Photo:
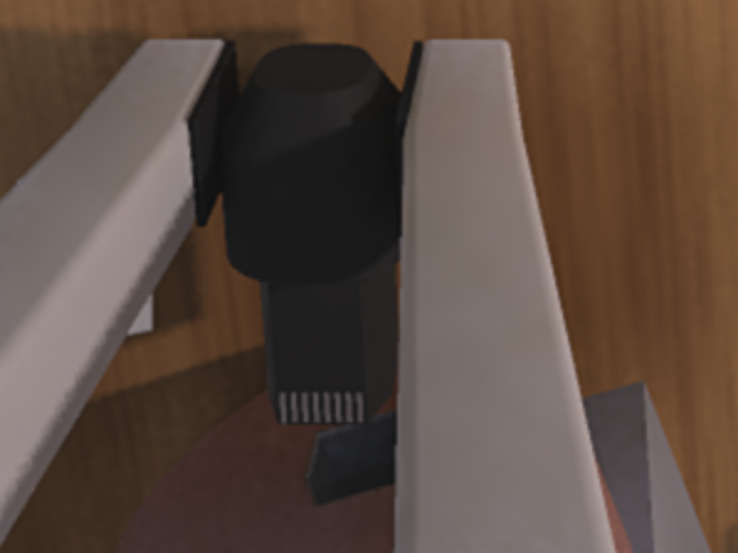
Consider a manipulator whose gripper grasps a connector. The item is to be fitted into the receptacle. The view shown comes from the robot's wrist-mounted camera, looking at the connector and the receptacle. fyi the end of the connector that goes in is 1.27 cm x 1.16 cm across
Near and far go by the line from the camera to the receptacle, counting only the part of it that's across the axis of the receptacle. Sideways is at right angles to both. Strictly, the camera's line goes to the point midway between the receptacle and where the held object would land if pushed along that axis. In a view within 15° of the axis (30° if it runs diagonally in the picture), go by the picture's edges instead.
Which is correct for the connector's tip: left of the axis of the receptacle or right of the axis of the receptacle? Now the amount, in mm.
0.5 mm left

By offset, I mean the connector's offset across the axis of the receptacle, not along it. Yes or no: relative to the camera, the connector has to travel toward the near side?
Yes

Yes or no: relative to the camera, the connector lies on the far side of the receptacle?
Yes

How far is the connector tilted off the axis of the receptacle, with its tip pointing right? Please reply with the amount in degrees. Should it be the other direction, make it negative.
-17

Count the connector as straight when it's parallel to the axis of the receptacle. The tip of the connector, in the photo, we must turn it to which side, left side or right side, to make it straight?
right

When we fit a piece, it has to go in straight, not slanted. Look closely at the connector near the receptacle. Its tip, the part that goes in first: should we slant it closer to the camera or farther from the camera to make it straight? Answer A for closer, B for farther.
A
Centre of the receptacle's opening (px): [366, 453]
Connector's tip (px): [331, 389]
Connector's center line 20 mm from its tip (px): [321, 219]
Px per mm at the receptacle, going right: 10.0
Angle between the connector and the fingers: 90°
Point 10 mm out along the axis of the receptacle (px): [331, 376]
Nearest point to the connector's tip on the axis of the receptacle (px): [338, 391]
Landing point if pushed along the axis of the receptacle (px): [360, 451]
